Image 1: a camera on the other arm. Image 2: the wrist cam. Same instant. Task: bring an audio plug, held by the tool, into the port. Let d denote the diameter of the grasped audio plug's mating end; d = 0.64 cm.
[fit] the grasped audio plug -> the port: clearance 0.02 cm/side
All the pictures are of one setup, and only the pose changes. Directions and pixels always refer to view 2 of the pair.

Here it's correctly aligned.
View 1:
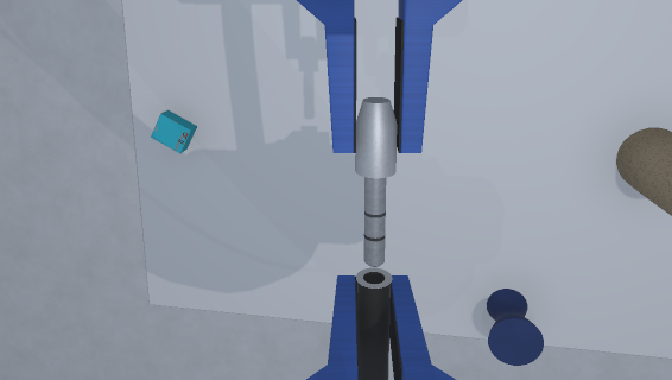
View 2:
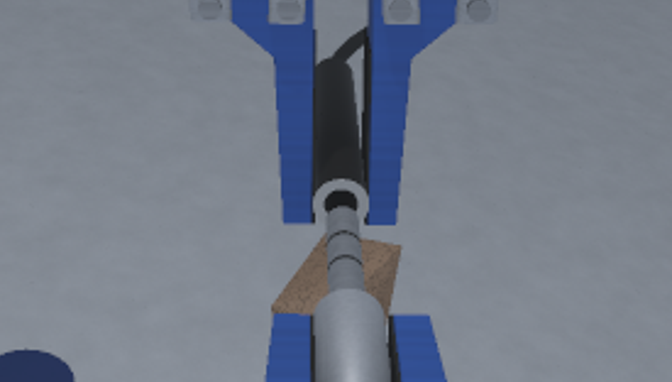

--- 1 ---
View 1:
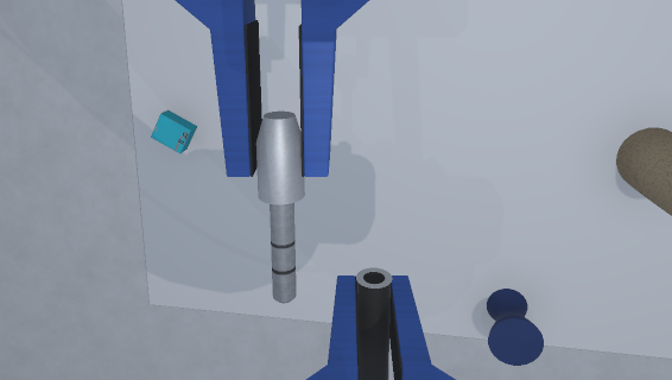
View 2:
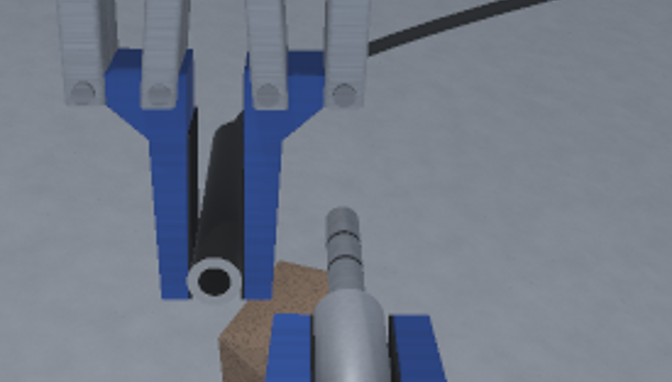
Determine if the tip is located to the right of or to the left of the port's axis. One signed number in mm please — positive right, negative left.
+24.7
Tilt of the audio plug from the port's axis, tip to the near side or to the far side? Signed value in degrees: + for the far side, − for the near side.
0
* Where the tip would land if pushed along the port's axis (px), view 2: [341, 202]
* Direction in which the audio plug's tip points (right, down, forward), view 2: [-0.01, -0.30, 0.95]

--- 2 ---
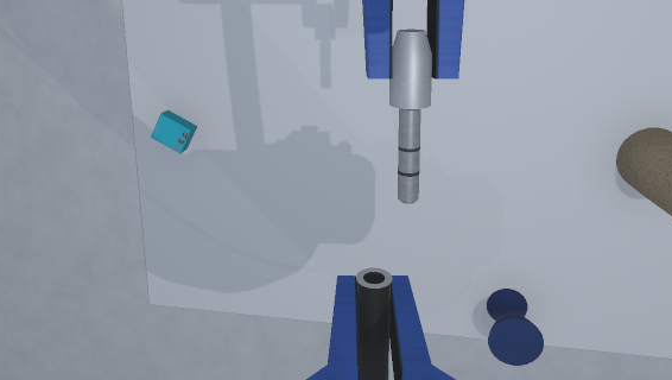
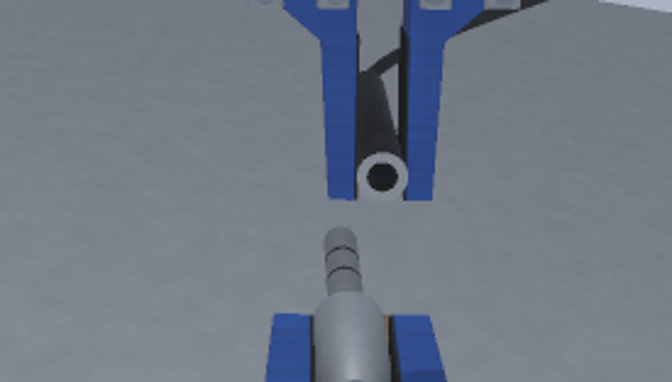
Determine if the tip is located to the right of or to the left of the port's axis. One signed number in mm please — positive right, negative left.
-10.3
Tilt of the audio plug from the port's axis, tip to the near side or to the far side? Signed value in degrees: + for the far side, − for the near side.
0
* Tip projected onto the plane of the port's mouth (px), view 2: [335, 186]
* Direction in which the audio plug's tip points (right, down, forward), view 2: [-0.02, -0.18, 0.98]
